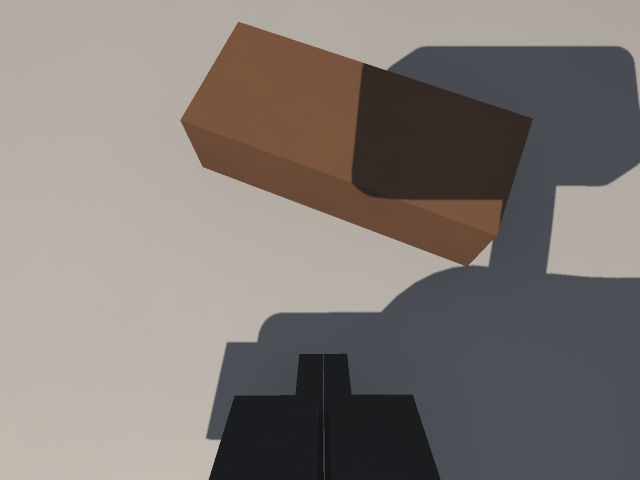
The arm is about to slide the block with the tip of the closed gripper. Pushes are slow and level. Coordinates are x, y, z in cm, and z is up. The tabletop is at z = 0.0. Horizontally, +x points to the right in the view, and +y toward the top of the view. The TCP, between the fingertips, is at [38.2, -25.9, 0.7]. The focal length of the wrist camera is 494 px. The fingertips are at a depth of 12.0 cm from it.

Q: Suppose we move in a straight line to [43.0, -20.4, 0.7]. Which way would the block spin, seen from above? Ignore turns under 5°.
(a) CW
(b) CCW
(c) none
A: b
